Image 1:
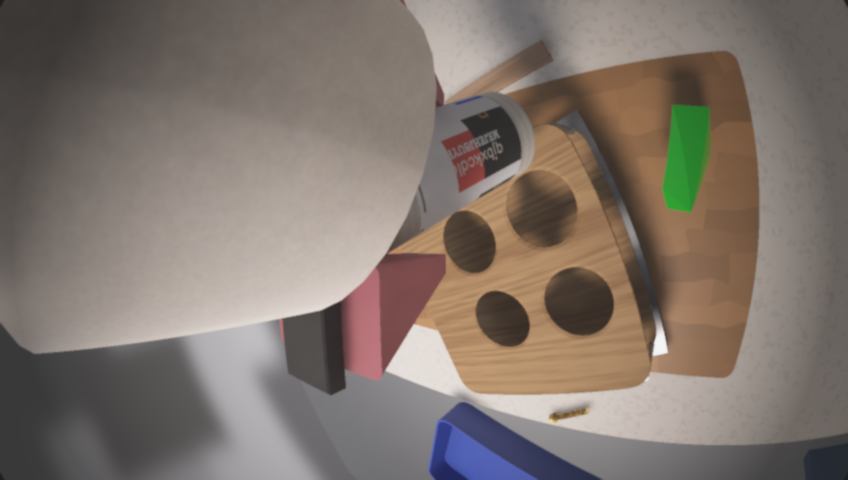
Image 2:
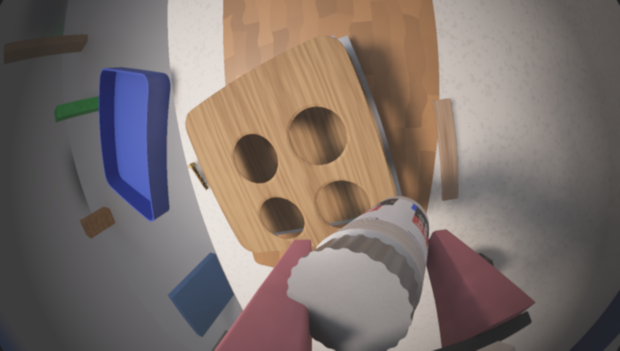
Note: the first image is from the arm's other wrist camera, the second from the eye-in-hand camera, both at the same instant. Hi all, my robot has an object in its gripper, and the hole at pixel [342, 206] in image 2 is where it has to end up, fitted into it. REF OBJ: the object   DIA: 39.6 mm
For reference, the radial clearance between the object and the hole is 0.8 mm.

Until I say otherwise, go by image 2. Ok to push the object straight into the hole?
Not yet. Swing the object's back end 15° to the right and 16° further from the camera, pivoting on its leading end. Shift the object 39 mm to the left and 2 mm further from the camera. Then guide it straight in.
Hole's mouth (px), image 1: (539, 209)
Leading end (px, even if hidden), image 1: (501, 133)
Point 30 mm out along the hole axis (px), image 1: (514, 221)
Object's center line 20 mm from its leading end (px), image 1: (469, 147)
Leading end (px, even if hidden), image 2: (398, 227)
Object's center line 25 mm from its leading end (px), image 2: (390, 239)
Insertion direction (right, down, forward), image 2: [0.28, -0.34, 0.90]
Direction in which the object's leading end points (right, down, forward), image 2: [0.52, -0.05, 0.85]
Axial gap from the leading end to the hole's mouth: 25 mm
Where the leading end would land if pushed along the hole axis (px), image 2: (396, 208)
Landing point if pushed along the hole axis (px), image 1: (524, 135)

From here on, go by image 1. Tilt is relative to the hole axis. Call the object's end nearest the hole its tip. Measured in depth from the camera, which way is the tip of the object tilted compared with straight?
Toward the camera

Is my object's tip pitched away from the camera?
No.

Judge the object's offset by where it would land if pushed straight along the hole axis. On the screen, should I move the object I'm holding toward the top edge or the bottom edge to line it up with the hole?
bottom

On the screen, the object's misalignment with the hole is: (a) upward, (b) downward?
(a) upward
